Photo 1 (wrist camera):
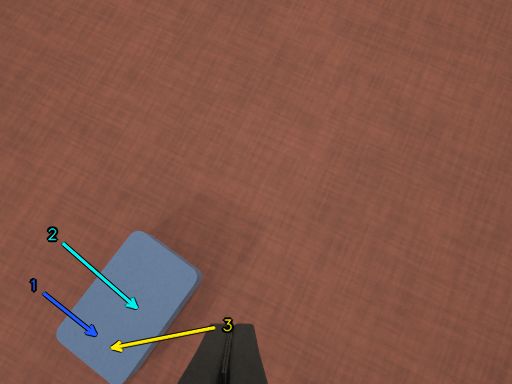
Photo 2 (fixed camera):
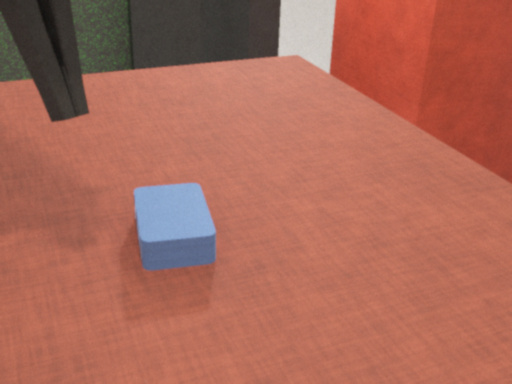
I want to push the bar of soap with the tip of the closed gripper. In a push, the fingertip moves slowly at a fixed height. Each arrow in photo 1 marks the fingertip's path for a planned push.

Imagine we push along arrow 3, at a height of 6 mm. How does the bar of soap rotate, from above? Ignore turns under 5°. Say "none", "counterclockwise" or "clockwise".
clockwise
